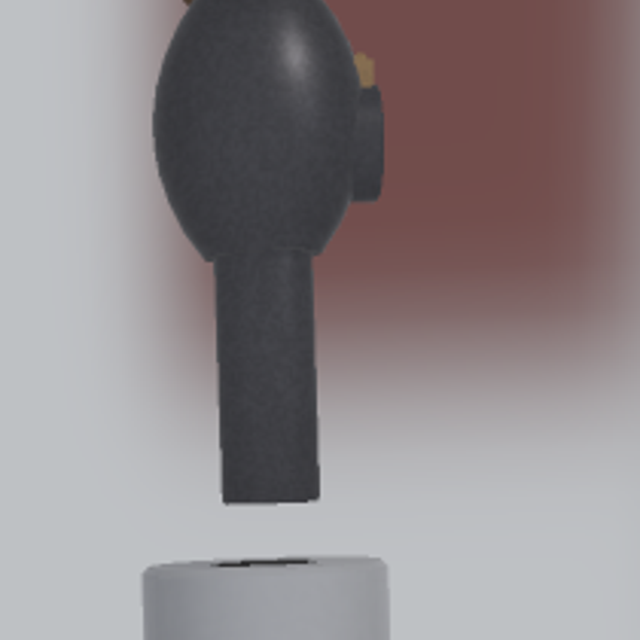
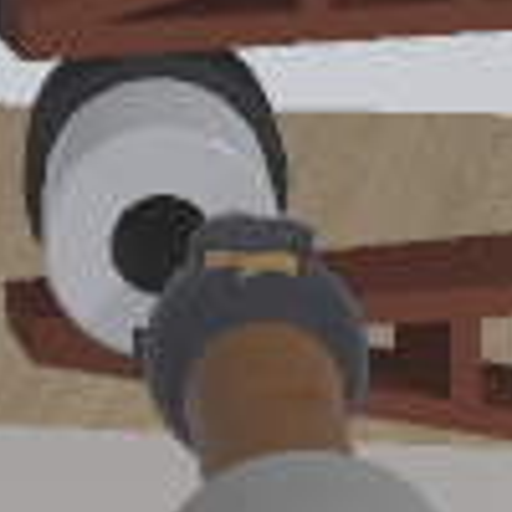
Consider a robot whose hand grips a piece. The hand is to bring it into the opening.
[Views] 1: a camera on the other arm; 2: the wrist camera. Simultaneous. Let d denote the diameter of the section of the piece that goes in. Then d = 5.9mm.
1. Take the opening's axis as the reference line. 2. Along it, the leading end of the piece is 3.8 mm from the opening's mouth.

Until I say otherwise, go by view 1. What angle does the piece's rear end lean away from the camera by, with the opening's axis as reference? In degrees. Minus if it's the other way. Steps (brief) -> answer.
If it were straight, the piece would be seen about 89° from end-on
It's seen about 89° from end-on
Its rear end leans 89 - 89 = 0°
Answer: 0

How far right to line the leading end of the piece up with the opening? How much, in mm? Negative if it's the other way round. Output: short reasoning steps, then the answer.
Leading end at (271, 503), opening at (263, 562)
Gap along the axis ≈ 3.8 mm
Pushed straight in, it lands at (273, 566)
Its miss has a component of 9.4 px right
Scale that way ≈ 16.23 px/mm
Offset = 9.4 / 16.23 = 0.6 mm
Answer: -0.6

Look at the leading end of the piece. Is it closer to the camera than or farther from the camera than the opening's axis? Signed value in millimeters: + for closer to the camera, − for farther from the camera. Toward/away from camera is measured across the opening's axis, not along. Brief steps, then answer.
View 1: leading end at (271, 503), opening at (263, 562)
View 2: leading end at (234, 255), opening at (162, 245)
Let g be the gap along the axis, d the offset away from view 1's camera, and s the offset to the right in view 1
s ≈ 0.6 mm
In view 1 it looks 3.6 mm out along the axis: 1.0 g + 0.05 d = 3.6
In view 2 it looks 4.5 mm across the axis (right is positive): -0.99 d + 0.17 s = 4.5
Solving: g = 3.8 mm, d = -4.4 mm
Answer: 4.4

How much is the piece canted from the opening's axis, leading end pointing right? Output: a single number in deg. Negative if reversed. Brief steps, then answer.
Leading end at (271, 503)
20 mm back along its center line: (260, 170)
If it were straight, that would be at (260, 170)
The difference has a component of 0.0 px right
At about 16.81 px/mm, that's 0.0 / 16.81 = 0.0 mm
Its rear end leans asin(0.0 / 20) = 0° that way
Answer: 0

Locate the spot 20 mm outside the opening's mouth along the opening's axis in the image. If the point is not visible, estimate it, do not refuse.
(252, 244)

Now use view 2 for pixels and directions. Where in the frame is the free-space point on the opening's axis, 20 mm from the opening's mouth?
(172, 331)

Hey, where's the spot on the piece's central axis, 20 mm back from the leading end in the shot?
(252, 344)

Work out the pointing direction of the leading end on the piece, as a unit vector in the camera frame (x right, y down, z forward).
[0.05, -0.29, 0.96]

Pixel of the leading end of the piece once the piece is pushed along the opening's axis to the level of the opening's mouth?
(231, 240)

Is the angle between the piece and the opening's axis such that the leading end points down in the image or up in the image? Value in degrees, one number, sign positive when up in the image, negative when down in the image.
0

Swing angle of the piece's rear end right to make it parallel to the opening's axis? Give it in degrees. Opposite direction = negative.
0

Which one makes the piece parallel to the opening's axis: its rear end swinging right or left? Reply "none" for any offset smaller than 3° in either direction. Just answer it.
none
